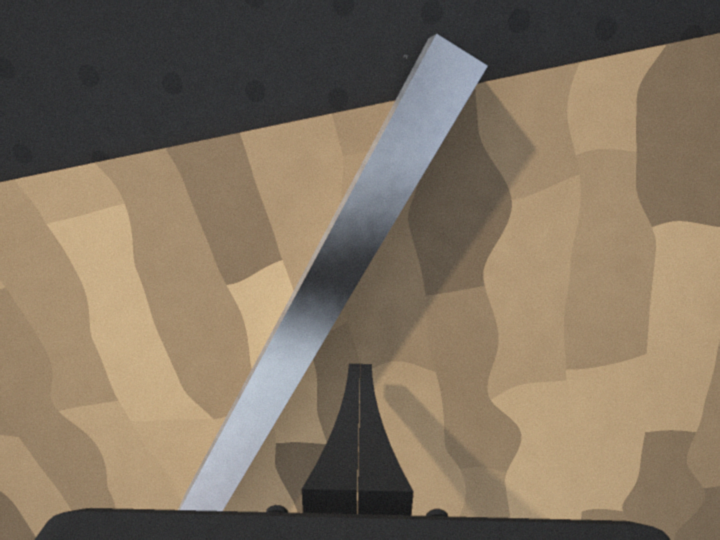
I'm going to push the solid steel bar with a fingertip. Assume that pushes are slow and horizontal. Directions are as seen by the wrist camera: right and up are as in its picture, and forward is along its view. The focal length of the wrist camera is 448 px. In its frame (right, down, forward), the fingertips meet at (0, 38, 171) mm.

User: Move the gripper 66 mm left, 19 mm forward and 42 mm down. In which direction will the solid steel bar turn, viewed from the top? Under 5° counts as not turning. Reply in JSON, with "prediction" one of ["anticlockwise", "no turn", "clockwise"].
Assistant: {"prediction": "clockwise"}

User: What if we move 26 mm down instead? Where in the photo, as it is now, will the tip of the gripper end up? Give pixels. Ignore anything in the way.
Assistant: (360, 438)

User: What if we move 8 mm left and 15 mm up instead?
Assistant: (338, 330)

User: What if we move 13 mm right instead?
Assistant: (395, 369)

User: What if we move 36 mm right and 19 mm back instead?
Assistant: (466, 381)
